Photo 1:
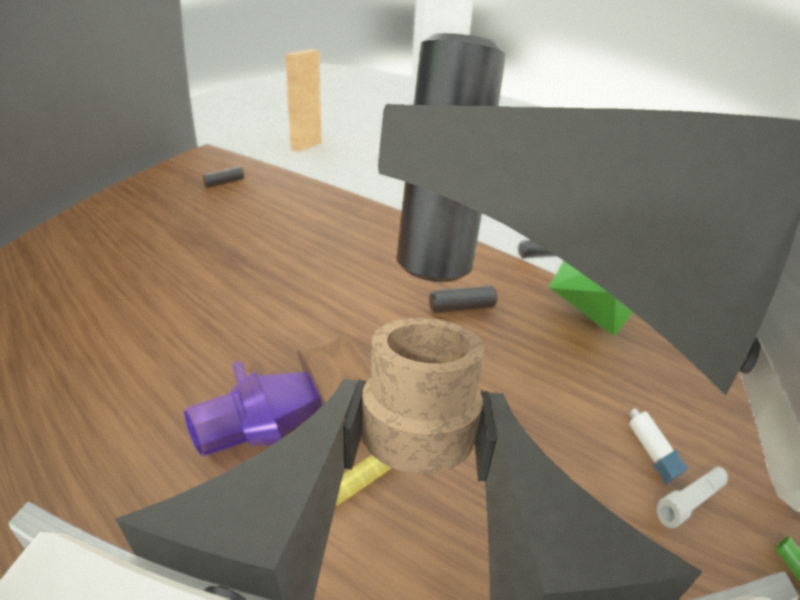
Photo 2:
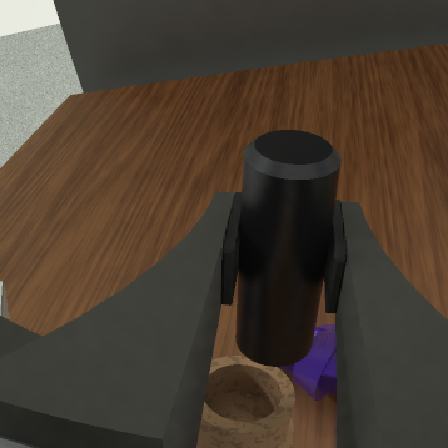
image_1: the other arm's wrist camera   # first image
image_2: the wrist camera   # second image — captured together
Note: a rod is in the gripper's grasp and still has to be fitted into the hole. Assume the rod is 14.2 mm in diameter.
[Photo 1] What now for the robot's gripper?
Swing the rod's rear end 3 degrees to the left and 4 degrees away from the viewer, pivoting on its tip. Move the rod 5 mm toward the viewer. Then guide it straight in.
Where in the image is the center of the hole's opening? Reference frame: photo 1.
[428, 342]
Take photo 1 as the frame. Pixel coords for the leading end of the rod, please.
[433, 269]
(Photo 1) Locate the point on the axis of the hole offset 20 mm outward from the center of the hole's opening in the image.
[438, 236]
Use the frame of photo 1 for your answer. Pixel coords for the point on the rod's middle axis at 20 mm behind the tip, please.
[448, 162]
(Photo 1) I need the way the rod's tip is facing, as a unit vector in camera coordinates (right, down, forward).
[-0.10, 0.89, 0.45]
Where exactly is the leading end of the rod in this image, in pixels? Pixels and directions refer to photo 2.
[273, 343]
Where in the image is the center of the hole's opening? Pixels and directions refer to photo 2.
[241, 391]
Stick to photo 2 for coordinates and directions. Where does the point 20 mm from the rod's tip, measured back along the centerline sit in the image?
[282, 262]
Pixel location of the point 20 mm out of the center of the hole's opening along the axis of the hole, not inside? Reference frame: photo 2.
[251, 319]
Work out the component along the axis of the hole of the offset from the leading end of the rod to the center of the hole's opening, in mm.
12
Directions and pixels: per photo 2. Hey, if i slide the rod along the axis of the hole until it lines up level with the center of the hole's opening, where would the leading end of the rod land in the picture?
[266, 385]
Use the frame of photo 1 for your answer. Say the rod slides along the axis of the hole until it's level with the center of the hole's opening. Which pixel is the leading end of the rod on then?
[427, 329]
